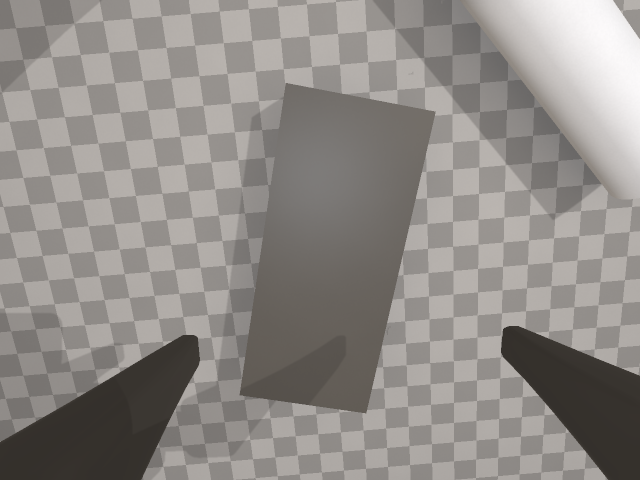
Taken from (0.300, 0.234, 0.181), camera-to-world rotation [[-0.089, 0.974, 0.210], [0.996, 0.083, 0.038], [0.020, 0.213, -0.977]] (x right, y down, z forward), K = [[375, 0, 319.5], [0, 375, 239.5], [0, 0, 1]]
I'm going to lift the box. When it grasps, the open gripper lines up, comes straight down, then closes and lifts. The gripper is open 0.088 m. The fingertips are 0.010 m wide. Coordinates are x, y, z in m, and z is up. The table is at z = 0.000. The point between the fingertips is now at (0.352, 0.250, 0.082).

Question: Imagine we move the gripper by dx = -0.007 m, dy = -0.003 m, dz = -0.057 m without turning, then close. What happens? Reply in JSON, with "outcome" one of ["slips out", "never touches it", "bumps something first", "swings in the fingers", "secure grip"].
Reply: {"outcome": "never touches it"}

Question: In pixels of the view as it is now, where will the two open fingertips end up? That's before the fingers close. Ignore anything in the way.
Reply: (230, 267) and (433, 262)
